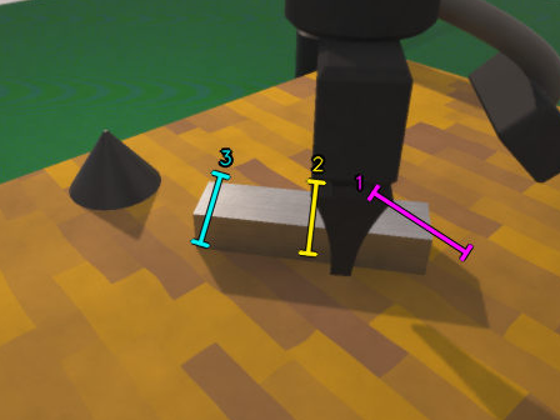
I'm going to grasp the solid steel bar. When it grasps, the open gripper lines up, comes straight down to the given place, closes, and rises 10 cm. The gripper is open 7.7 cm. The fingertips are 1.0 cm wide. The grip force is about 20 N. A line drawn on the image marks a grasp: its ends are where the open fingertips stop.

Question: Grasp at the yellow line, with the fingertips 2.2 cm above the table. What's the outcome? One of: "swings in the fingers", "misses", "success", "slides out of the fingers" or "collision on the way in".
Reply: success
